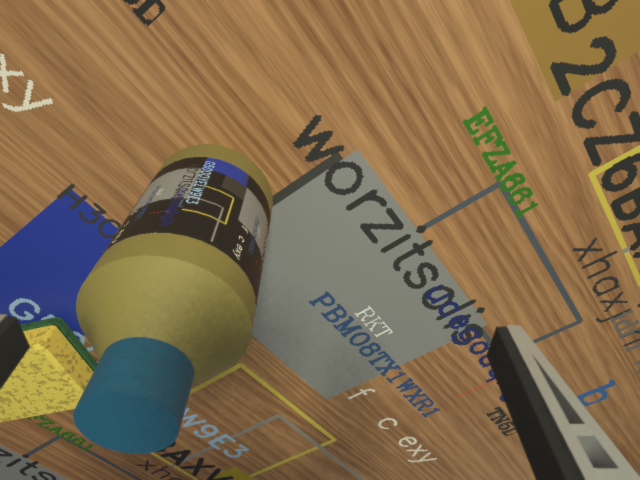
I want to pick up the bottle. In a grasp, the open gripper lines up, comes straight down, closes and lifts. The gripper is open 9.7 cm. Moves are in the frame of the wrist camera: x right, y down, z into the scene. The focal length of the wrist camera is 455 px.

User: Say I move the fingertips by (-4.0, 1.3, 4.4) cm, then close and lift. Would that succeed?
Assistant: Yes

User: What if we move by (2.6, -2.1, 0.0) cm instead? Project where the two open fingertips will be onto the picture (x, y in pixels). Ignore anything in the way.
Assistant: (149, 229) and (612, 240)

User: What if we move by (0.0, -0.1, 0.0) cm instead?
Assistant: (24, 325) and (490, 334)

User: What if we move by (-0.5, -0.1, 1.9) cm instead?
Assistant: (54, 313) and (444, 321)
